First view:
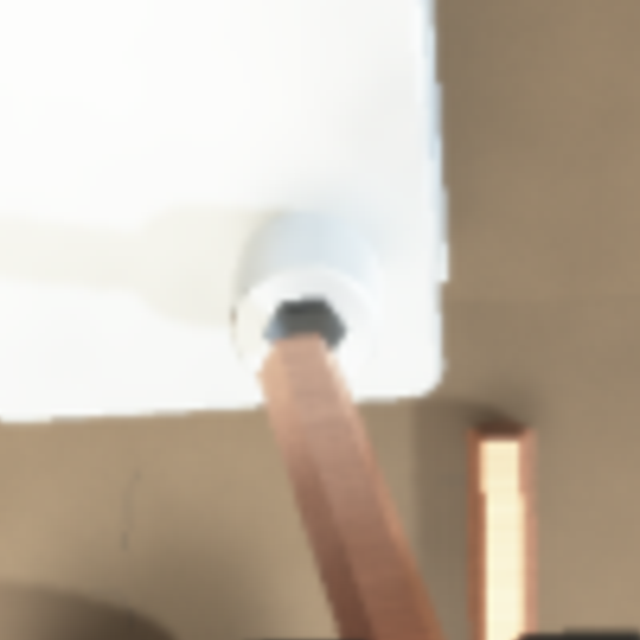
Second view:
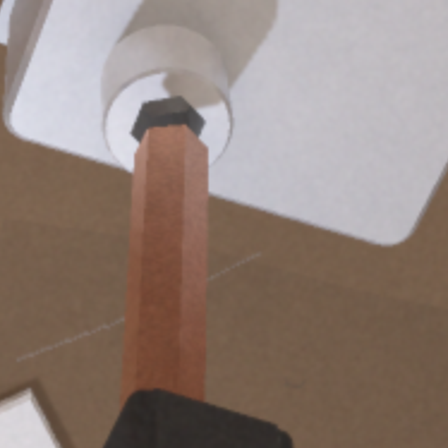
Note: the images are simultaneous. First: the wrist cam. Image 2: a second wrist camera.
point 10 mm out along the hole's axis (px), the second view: (172, 179)
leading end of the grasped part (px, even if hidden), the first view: (296, 365)

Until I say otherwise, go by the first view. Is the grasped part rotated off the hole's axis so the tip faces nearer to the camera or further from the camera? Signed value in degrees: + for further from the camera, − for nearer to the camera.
2

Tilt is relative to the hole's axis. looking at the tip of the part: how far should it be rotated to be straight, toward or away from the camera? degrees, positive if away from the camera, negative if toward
-2°
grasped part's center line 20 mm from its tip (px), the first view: (343, 499)
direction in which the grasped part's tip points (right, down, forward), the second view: [0.07, -0.68, 0.73]

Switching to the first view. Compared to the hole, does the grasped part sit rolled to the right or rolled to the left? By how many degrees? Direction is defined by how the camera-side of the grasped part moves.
right, 2 degrees
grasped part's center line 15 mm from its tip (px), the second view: (167, 256)
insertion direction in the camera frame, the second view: [0.01, -0.53, 0.85]
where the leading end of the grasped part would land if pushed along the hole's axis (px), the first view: (298, 333)
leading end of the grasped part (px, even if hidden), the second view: (171, 147)
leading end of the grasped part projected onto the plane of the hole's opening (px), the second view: (169, 121)
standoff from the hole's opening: 5 mm
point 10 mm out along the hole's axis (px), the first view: (303, 395)
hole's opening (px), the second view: (167, 127)

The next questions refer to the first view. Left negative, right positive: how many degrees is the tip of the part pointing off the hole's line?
-12°

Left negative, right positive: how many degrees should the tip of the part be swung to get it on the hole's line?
12°
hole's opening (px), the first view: (305, 331)

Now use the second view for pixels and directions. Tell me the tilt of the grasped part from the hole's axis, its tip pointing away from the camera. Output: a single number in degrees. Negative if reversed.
-11

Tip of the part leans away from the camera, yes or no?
No

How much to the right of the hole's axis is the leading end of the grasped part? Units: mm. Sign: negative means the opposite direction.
0

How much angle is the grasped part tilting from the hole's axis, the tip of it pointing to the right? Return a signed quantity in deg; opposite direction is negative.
5
